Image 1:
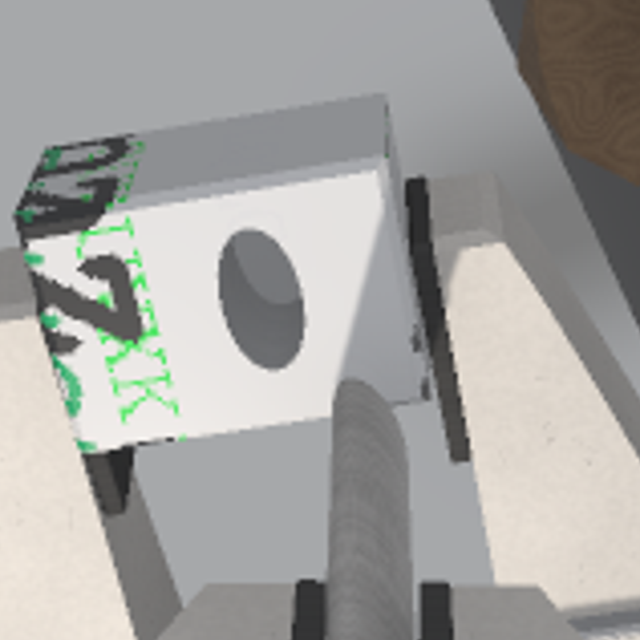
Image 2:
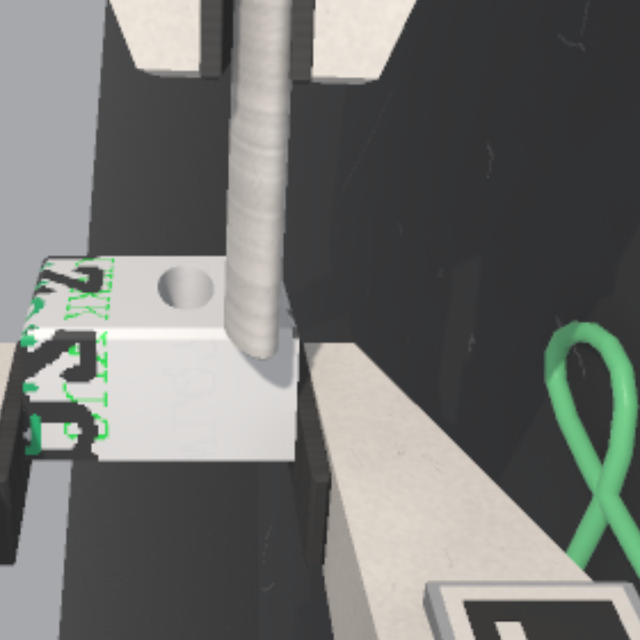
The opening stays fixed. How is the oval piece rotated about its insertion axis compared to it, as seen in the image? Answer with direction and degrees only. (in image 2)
counterclockwise 11.1 degrees
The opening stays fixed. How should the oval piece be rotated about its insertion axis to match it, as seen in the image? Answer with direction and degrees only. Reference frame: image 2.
clockwise 11.1 degrees
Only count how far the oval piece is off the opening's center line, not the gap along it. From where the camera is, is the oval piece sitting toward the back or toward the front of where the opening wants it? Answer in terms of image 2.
front
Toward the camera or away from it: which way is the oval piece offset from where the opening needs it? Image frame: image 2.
Toward
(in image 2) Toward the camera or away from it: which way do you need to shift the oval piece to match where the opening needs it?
Away
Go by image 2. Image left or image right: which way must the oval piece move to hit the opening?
Image left
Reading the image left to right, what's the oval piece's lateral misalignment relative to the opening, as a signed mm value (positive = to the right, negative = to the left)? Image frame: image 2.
+7.5 mm
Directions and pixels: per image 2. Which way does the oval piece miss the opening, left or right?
right
